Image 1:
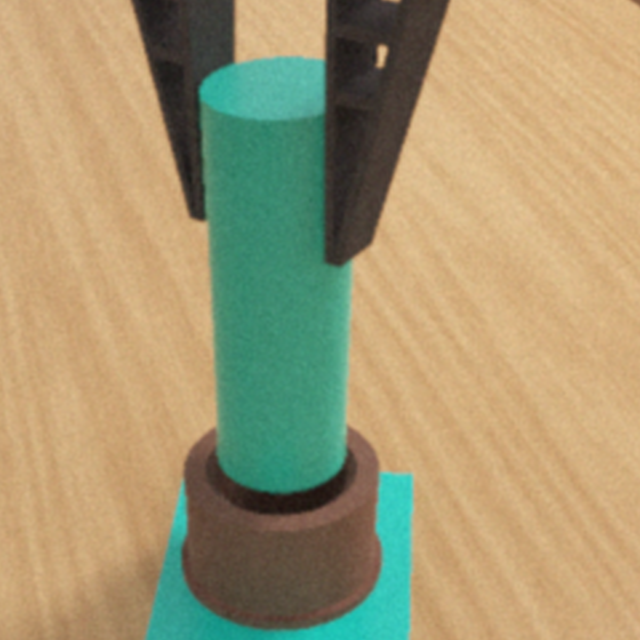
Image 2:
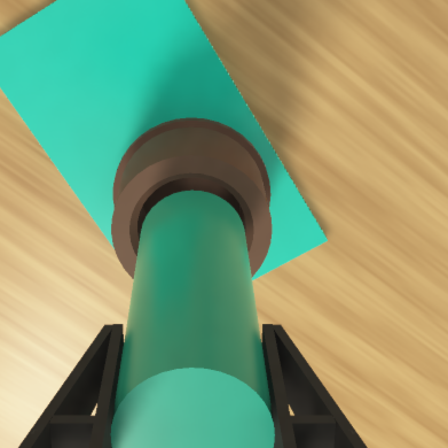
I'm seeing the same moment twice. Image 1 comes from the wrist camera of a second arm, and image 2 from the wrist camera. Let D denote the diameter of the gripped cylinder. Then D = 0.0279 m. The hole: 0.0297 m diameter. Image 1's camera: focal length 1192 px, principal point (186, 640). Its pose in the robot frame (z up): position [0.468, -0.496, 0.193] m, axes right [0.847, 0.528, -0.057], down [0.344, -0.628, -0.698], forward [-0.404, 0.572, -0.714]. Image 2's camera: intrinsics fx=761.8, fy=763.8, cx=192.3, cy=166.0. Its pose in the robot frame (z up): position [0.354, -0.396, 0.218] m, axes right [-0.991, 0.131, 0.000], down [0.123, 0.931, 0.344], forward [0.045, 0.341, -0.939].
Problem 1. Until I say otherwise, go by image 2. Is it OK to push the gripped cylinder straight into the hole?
Yes. It's lined up and straight, so guide it straight in.

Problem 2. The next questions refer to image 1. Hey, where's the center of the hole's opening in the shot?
(281, 467)

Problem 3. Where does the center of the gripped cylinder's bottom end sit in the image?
(281, 452)

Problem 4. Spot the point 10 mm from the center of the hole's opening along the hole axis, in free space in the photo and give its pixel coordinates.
(281, 429)

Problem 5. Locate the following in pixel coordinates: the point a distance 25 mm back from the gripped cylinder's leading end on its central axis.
(281, 353)

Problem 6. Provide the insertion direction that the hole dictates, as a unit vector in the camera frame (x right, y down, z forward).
[0.06, 0.70, 0.71]

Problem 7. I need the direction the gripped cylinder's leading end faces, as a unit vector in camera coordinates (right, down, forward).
[0.06, 0.70, 0.72]

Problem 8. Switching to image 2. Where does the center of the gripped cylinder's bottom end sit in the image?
(192, 239)

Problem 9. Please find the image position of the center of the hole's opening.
(191, 231)

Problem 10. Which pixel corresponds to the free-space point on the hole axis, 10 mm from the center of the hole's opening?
(191, 247)

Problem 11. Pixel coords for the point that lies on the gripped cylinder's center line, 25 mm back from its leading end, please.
(192, 284)

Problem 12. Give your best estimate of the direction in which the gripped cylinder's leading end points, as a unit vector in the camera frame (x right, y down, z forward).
[0.00, -0.34, 0.94]

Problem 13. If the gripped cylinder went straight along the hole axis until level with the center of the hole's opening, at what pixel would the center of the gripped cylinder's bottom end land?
(192, 233)

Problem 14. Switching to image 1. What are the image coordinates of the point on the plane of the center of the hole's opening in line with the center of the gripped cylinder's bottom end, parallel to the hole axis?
(281, 465)
